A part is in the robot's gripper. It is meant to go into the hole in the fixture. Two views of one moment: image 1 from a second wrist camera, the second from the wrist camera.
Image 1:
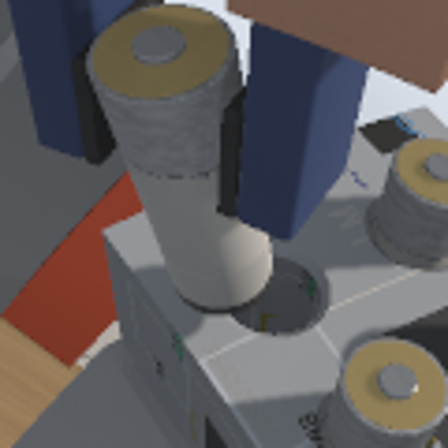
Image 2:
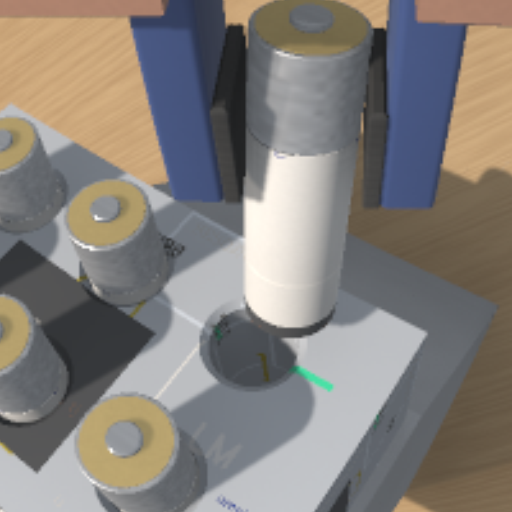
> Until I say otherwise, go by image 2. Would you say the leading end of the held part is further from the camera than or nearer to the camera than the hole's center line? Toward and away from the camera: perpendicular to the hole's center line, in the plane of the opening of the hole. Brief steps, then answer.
Image 2: leading end at (290, 303), hole at (252, 342)
Image 1: leading end at (223, 274), hole at (272, 289)
Let g be the gap along the axis, d the offset away from image 2's camera, and s the offset to the right in image 2
s ≈ 6.6 mm
In image 2 it looks 5.1 mm out along the axis: 0.46 g + 0.89 d - 0.05 s = 5.1
In image 1 it looks 1.4 mm out along the axis: 0.55 g - 0.82 d + 0.17 s = 1.4
Solving: g = 5.4 mm, d = 3.3 mm
So: further
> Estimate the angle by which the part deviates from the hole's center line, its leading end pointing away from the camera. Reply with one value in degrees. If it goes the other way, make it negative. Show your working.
If it were straight, the part would be seen about 30° from end-on
It's seen about 38° from end-on
Its tail end leans 38 - 30 = 8° further from the camera, so its leading end points nearer to the camera
So: -8
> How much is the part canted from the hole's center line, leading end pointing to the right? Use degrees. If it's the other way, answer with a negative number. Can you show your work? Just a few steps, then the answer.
Leading end at (290, 303)
50 mm back along its center line: (311, 23)
If it were straight, that would be at (273, 61)
The difference has a component of 44.5 px to the right
At about 9.16 px/mm, that's 44.5 / 9.16 = 4.9 mm
Its tail end leans asin(4.9 / 50) = 6° that way, so its leading end points to the left
So: -6
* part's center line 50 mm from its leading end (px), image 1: (160, 49)
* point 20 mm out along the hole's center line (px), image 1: (283, 211)
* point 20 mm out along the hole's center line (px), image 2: (241, 277)
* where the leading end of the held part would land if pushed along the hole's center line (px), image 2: (291, 319)
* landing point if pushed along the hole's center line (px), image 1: (222, 293)
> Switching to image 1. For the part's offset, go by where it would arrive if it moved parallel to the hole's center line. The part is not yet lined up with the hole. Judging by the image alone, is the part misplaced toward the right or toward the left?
Toward the left
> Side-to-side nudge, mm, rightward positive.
7.3 mm
